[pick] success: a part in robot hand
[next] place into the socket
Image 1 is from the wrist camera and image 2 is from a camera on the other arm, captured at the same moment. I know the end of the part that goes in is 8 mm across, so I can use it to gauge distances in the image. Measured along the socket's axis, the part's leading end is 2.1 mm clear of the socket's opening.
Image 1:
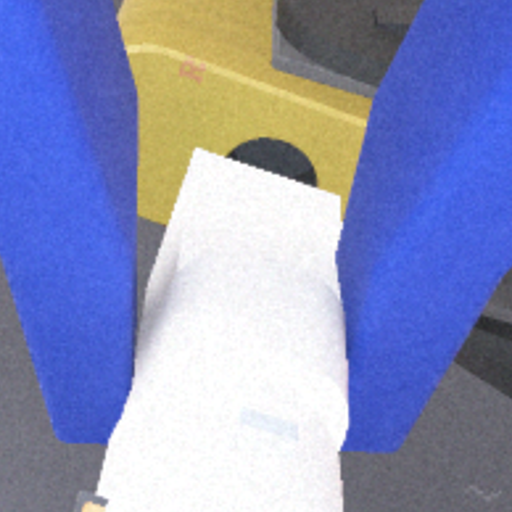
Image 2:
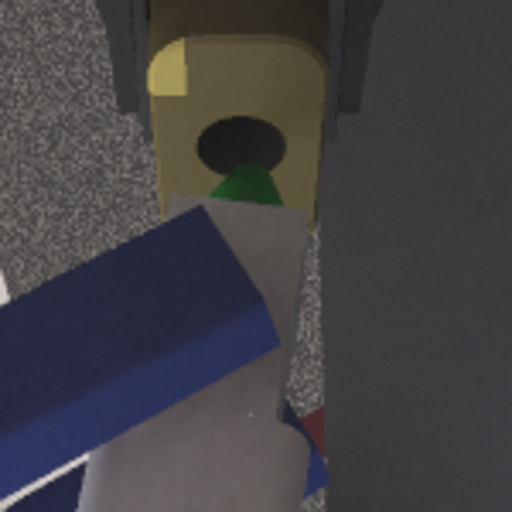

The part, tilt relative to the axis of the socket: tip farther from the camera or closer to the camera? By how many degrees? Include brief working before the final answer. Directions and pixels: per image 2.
If it were straight, the part would be seen about 52° from end-on
It's seen about 50° from end-on
Its rear end leans 52 - 50 = 2° closer to the camera, so its tip points farther from the camera
Answer: Farther, 2°
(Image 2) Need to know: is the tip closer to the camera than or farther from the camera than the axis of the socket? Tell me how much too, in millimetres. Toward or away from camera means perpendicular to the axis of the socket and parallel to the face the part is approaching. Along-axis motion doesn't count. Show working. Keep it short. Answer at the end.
Image 2: tip at (252, 176), socket at (241, 148)
Image 1: tip at (245, 200), socket at (267, 182)
Let g be the gap along the axis, d the offset away from image 2's camera, and s the offset to the right in image 2
s ≈ 1.0 mm
In image 2 it looks 2.5 mm out along the axis: 0.78 g + 0.63 d = 2.5
In image 1 it looks -1.5 mm across the axis (right is positive): -0.99 d - 0.14 s = -1.5
Solving: g = 2.1 mm, d = 1.4 mm
Answer: Farther, 1.4 mm
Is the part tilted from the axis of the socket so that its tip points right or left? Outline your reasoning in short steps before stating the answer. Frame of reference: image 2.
Tip at (252, 176)
30 mm back along its center line: (202, 452)
If it were straight, that would be at (253, 463)
The difference has a component of 50.5 px left
At about 11.24 px/mm, that's 50.5 / 11.24 = 4.5 mm
Its rear end leans asin(4.5 / 30) = 9° that way, so its tip points right
Answer: Right
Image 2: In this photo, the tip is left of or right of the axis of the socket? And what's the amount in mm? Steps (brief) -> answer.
Tip at (252, 176), socket at (241, 148)
Gap along the axis ≈ 2.1 mm
Pushed straight in, it lands at (252, 158)
Its miss has a component of 10.7 px right
Scale that way ≈ 10.48 px/mm
Offset = 10.7 / 10.48 = 1.0 mm
Answer: Right, 1.0 mm
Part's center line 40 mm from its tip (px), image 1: (223, 459)
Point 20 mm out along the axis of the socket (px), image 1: (236, 320)
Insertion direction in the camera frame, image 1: [0.17, -0.70, 0.70]
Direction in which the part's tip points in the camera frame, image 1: [0.08, -0.61, 0.79]
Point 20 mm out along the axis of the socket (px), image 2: (241, 335)
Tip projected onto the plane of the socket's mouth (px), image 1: (248, 187)
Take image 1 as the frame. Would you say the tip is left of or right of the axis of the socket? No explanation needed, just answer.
Left
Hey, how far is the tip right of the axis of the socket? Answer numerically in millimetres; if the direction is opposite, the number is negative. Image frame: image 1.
-1.5
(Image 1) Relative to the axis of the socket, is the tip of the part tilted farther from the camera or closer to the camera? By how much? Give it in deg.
Farther, 8°
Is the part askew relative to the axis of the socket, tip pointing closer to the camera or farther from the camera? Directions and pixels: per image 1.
Farther
